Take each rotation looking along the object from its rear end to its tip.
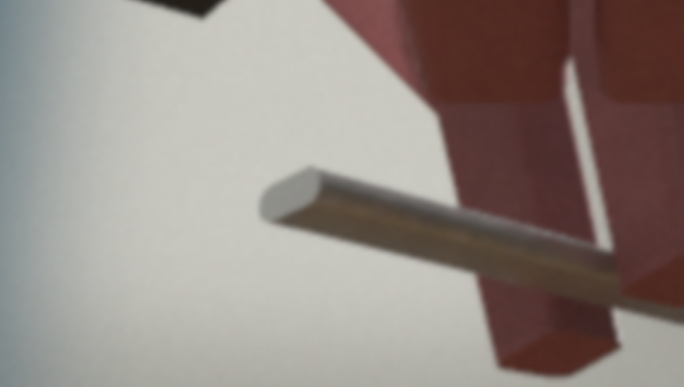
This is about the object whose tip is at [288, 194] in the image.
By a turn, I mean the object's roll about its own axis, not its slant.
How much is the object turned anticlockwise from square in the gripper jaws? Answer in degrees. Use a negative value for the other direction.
7.0
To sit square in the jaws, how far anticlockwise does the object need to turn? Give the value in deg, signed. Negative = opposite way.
-7.0
